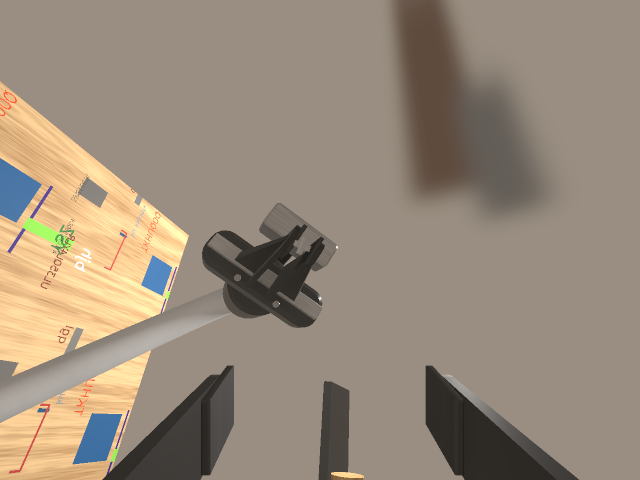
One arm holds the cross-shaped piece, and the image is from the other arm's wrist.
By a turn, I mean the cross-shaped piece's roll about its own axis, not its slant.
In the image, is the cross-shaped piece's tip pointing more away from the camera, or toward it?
toward
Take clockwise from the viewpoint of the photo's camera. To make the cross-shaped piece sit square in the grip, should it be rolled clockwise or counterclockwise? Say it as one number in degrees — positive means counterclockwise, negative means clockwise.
-13
